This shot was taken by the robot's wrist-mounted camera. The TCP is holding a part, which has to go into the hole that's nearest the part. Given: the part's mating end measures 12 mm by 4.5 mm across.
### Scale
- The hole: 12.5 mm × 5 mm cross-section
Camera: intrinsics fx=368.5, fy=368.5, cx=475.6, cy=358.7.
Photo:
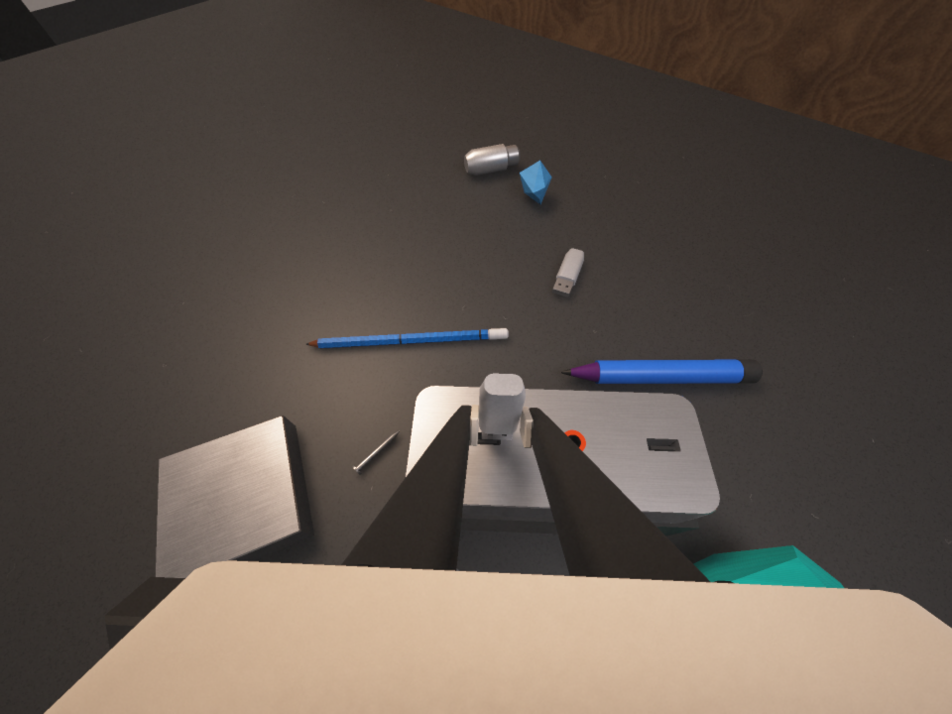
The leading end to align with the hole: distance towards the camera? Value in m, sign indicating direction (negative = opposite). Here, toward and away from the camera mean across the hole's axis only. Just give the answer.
+0.0021
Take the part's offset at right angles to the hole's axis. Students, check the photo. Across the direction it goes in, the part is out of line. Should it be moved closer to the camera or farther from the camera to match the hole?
Closer
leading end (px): (496, 434)
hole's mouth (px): (484, 438)
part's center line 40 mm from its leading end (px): (502, 389)
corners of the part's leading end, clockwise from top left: (481, 428), (511, 429), (511, 440), (481, 439)
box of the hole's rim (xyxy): [468, 431, 500, 445]
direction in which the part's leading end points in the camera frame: [0.00, 0.52, 0.86]
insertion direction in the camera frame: [0.00, 0.52, 0.86]
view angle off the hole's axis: 19°
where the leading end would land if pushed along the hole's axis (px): (496, 434)
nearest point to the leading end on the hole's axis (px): (484, 438)
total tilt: 0°
